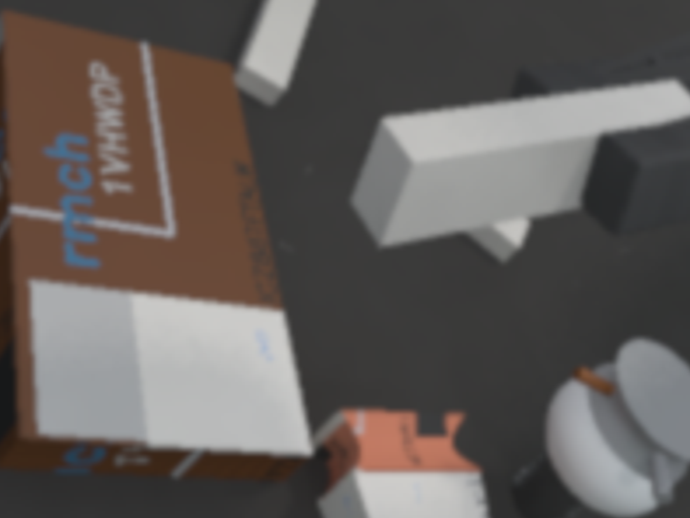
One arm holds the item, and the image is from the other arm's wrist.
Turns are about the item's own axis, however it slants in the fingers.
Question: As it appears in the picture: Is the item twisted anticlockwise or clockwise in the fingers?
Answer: clockwise
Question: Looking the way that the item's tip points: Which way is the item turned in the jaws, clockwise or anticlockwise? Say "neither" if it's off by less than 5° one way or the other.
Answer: anticlockwise
